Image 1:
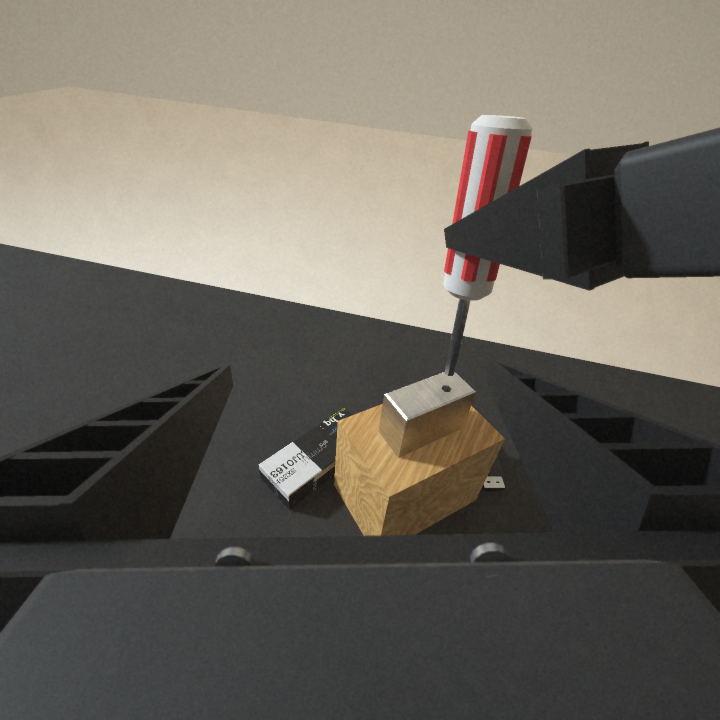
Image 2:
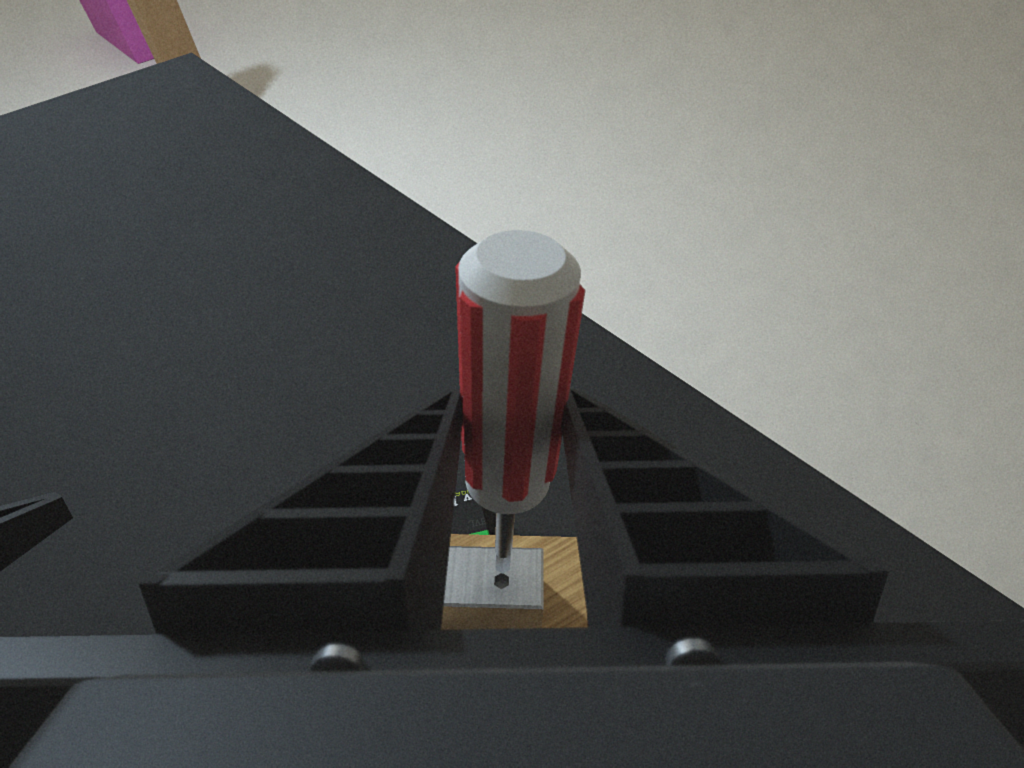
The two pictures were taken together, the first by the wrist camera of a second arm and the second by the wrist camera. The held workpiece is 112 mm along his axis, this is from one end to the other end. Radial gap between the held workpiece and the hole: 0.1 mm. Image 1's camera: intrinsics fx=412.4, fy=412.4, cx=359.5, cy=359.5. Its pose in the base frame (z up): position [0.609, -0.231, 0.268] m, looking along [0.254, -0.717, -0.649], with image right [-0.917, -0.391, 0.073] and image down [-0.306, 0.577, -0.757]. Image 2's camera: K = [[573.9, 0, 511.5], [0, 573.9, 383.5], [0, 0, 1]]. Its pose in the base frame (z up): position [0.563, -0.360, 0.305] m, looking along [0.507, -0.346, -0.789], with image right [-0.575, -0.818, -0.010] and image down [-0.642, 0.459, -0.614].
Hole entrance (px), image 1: (446, 388)
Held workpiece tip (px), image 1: (449, 373)
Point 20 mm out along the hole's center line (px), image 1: (455, 359)
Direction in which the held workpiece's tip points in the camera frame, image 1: [-0.05, 0.83, 0.55]
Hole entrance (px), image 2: (501, 580)
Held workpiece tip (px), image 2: (502, 566)
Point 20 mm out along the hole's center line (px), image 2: (499, 557)
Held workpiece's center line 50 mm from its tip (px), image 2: (508, 469)
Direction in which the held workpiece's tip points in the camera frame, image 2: [-0.04, 0.70, 0.71]
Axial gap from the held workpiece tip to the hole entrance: 9.1 mm
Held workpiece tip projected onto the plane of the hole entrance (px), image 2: (503, 576)
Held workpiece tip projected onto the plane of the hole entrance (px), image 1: (445, 386)

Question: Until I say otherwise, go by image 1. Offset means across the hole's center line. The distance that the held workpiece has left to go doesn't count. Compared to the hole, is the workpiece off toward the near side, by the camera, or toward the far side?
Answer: Toward the far side, 1.2 mm.

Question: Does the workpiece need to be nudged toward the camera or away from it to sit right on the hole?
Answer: Toward it

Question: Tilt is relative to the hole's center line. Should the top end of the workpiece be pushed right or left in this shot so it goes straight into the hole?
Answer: Right.

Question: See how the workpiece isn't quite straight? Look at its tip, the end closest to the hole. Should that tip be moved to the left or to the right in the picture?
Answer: Left

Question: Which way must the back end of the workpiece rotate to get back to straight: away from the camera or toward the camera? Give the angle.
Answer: Toward the camera, 6.4°

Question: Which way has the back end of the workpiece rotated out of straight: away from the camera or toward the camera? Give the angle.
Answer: Away from the camera, 6.4°
